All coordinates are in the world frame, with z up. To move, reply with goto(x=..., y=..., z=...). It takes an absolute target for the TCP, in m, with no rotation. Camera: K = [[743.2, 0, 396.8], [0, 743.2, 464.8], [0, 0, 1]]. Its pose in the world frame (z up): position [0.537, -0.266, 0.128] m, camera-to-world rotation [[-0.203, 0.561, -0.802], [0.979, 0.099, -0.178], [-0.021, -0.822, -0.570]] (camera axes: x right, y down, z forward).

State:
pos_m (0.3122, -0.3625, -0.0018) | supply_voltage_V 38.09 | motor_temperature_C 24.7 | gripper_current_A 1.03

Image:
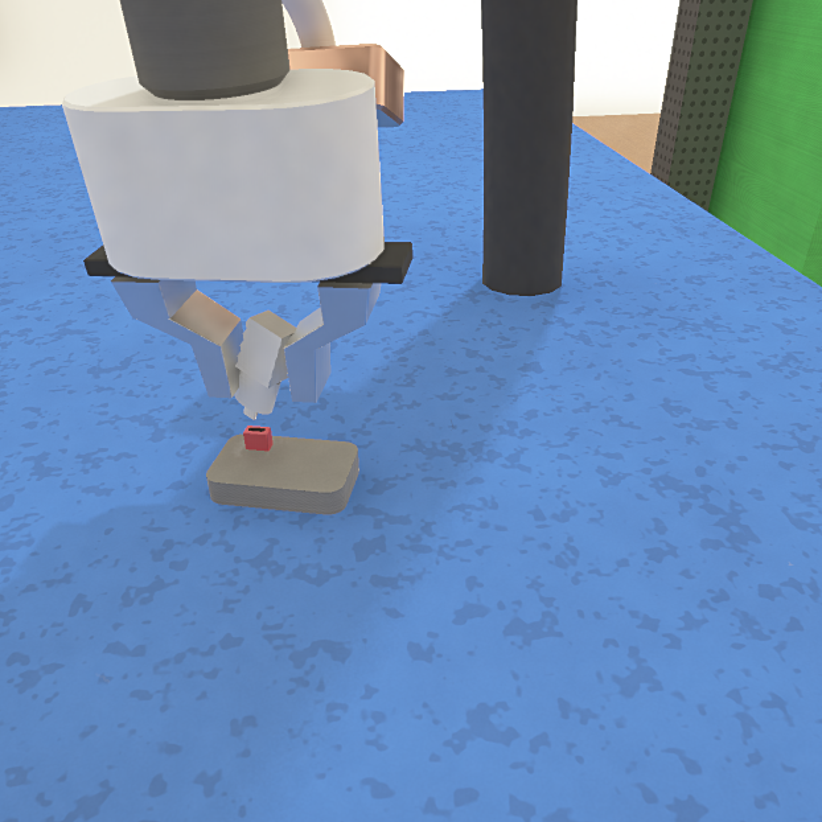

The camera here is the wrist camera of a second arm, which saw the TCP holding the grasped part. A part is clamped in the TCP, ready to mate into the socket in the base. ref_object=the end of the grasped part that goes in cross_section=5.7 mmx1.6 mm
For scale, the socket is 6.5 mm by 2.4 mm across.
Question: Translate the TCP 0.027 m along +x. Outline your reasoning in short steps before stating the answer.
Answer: Now at (0.3122, -0.3625, -0.0018)
Move by (0.0270, 0.0000, 0.0000)
x: 0.3122 + 0.0270 = 0.3392
y: -0.3625 + 0.0000 = -0.3625
z: -0.0018 + 0.0000 = -0.0018
=> goto(x=0.3392, y=-0.3625, z=-0.0018)
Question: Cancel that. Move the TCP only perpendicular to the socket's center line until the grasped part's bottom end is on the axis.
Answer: goto(x=0.3116, y=-0.3607, z=-0.0018)
